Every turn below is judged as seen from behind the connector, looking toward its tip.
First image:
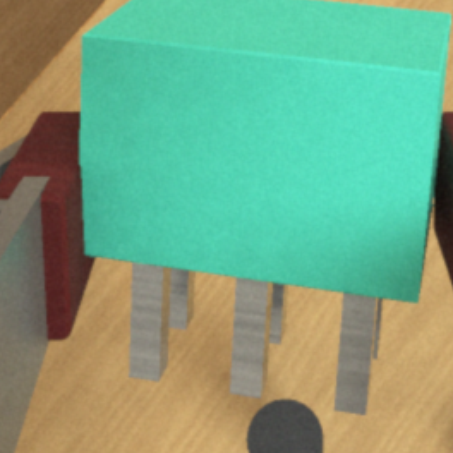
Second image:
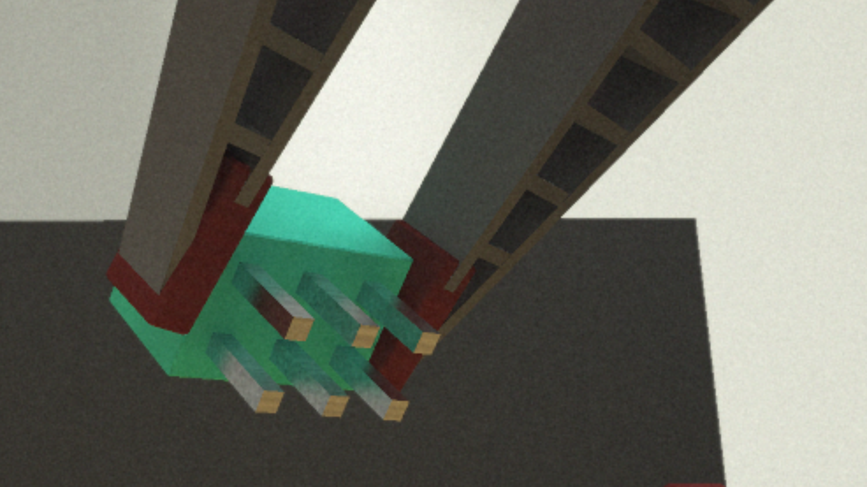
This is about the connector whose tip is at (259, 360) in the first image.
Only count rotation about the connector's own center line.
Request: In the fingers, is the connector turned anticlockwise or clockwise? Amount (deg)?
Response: 11° clockwise
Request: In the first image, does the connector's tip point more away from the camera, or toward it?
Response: Away
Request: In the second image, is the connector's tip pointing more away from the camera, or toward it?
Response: Toward
